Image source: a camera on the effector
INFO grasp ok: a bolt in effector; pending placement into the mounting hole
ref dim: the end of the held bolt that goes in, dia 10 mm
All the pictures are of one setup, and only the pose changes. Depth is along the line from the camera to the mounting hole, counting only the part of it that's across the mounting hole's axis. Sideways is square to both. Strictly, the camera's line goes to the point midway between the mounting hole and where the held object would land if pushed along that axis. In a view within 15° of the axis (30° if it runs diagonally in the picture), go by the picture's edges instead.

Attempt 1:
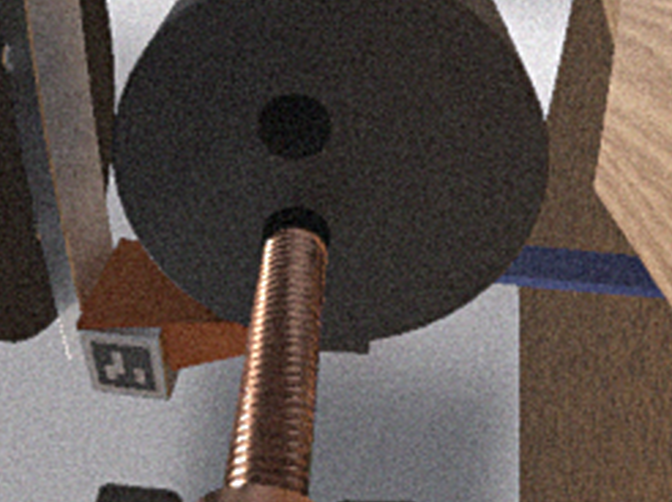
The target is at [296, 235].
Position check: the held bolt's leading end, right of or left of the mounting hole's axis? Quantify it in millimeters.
right, 0.2 mm
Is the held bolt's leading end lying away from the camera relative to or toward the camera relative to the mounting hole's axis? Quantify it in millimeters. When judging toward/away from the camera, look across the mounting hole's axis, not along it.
0.0 mm
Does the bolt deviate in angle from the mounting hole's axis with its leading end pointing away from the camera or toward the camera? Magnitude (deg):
toward, 0.1°
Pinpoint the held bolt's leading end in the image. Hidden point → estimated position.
[295, 252]
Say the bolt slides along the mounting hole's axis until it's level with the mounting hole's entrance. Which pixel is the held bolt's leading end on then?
[297, 235]
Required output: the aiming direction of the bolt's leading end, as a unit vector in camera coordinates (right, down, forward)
[0.03, -0.45, 0.89]

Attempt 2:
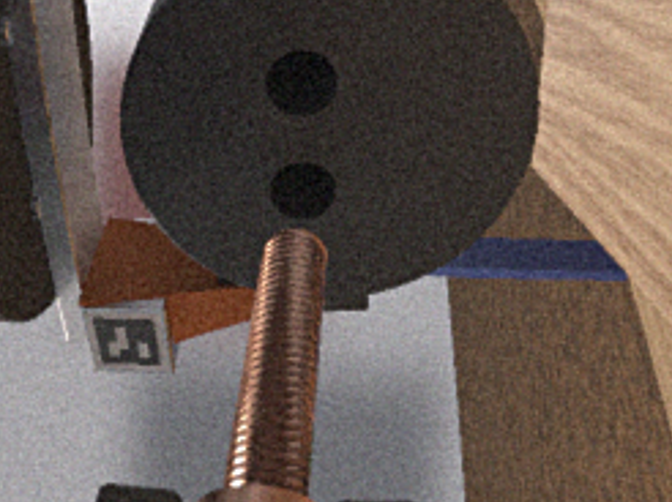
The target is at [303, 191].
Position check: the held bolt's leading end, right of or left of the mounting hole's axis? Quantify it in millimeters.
left, 2.0 mm
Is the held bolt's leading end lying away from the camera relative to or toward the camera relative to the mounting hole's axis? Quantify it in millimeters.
away, 3.9 mm
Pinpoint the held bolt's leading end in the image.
[295, 252]
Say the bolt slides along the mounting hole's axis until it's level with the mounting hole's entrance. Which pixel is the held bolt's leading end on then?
[292, 211]
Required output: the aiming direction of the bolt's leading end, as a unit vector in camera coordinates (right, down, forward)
[0.03, -0.45, 0.89]

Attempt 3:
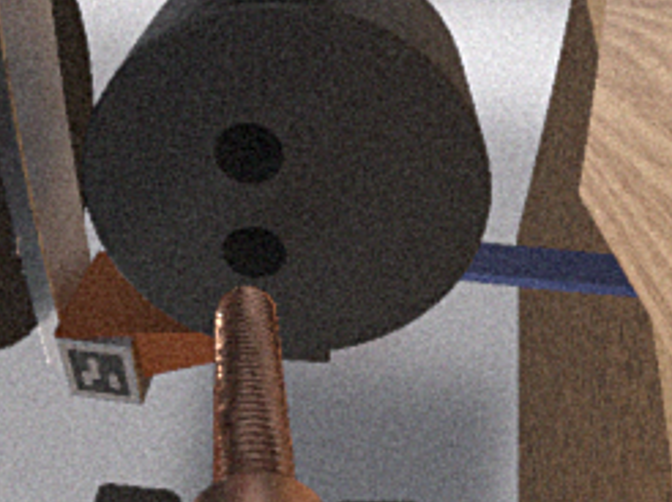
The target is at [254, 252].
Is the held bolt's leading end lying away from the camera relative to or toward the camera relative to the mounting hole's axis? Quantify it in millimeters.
away, 3.9 mm
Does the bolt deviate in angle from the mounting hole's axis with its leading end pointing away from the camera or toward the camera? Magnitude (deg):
away, 14.1°
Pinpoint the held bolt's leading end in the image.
[246, 311]
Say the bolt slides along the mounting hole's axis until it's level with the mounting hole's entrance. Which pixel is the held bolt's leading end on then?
[253, 270]
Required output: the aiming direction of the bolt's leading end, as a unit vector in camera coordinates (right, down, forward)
[-0.13, -0.24, 0.96]

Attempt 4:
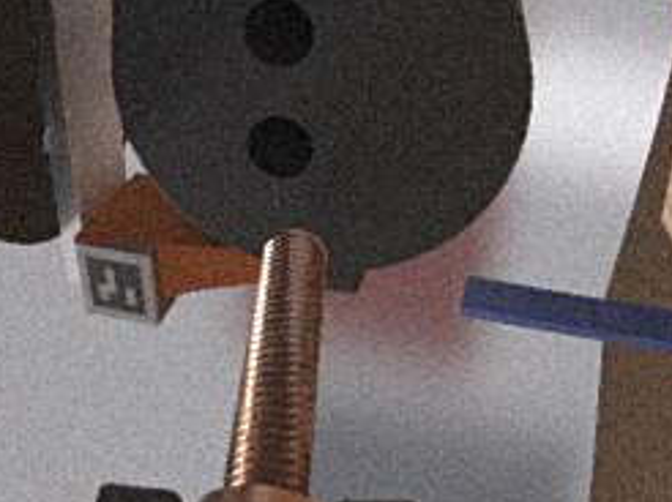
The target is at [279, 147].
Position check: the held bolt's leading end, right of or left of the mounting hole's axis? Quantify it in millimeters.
right, 9.3 mm
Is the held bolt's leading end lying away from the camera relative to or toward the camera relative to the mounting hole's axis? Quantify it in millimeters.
away, 9.4 mm
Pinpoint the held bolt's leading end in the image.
[295, 252]
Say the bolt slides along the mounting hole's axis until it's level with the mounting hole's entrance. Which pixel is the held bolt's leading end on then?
[310, 215]
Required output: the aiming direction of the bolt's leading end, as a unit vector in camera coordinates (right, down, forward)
[0.03, -0.45, 0.89]

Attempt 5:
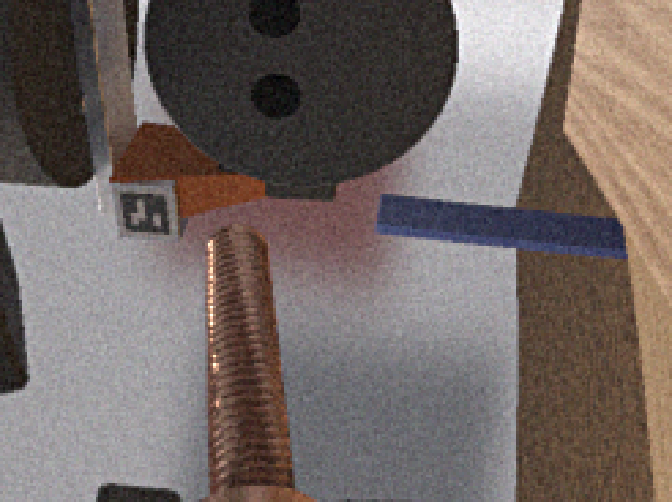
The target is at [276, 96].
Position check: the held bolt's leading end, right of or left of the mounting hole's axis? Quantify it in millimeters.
left, 1.2 mm
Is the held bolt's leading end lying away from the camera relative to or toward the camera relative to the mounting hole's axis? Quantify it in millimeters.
toward, 3.7 mm
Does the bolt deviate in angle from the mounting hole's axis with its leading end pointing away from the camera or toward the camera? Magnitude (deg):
away, 3.1°
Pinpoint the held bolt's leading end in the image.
[237, 248]
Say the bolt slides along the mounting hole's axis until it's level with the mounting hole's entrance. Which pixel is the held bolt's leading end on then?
[274, 80]
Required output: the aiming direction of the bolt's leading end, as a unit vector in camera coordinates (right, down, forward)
[-0.14, -0.46, 0.88]

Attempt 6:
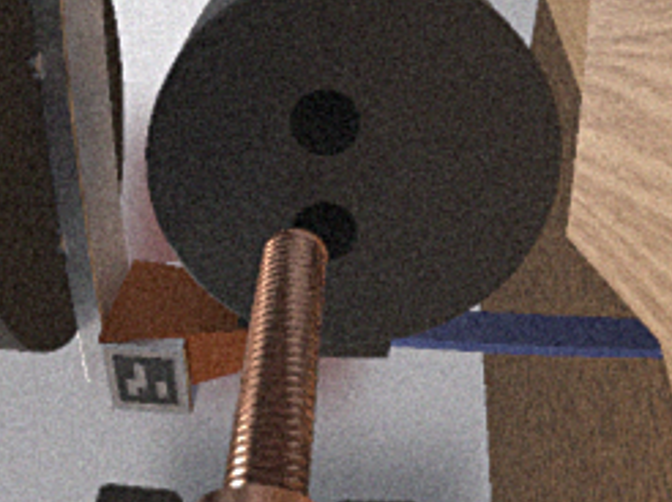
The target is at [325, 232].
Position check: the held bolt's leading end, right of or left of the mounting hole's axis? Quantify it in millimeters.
left, 4.8 mm
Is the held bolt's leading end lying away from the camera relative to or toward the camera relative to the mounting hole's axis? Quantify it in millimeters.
toward, 1.3 mm
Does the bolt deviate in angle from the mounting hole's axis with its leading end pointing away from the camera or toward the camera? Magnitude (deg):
toward, 5.6°
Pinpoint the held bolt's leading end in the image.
[295, 252]
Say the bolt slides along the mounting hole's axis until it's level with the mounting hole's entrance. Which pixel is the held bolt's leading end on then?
[296, 225]
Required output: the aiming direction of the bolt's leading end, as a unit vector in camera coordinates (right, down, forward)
[0.03, -0.45, 0.89]

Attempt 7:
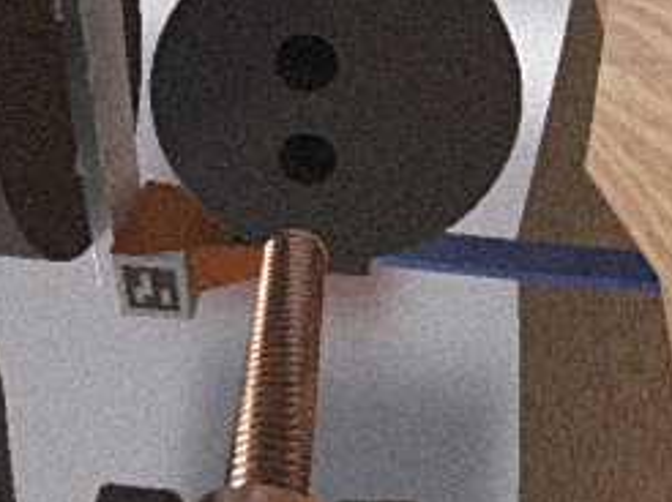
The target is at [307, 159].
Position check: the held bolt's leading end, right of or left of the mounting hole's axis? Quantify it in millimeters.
0.0 mm
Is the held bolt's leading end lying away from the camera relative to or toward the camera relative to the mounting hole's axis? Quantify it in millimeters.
0.0 mm
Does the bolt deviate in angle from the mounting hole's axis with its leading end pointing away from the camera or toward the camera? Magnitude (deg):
0.0°
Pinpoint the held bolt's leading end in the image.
[295, 252]
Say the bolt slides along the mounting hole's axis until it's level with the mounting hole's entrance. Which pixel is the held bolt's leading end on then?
[307, 159]
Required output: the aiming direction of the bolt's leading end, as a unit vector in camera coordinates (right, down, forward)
[0.03, -0.45, 0.89]

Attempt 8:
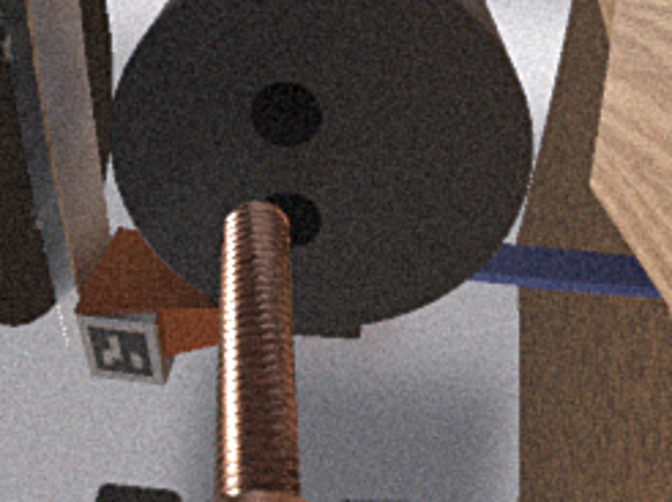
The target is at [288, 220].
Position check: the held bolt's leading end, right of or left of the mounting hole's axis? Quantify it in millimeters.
left, 4.9 mm
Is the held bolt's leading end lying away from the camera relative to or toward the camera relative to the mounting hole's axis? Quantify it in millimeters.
toward, 4.9 mm
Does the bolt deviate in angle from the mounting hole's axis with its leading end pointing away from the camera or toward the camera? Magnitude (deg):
toward, 5.2°
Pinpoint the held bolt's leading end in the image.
[256, 224]
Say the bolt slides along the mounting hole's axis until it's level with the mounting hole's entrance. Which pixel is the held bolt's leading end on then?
[263, 190]
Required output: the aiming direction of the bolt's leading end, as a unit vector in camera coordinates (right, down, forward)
[-0.08, -0.54, 0.83]
